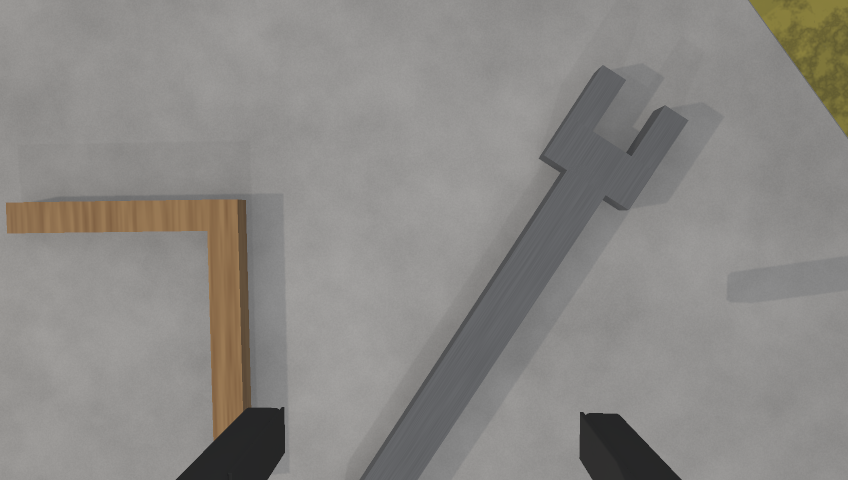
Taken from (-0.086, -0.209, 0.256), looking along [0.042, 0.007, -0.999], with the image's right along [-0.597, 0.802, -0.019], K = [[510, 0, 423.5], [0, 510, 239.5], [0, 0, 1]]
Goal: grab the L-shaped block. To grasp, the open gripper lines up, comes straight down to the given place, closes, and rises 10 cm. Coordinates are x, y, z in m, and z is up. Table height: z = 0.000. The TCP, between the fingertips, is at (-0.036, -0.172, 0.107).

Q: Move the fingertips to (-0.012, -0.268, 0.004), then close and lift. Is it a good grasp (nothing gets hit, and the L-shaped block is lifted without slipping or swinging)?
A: Yes.

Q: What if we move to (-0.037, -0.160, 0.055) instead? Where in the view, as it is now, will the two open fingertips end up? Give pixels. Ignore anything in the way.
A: (347, 393) and (567, 397)

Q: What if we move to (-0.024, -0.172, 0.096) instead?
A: (272, 446) and (545, 451)

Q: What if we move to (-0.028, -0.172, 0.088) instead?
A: (287, 425) and (547, 430)
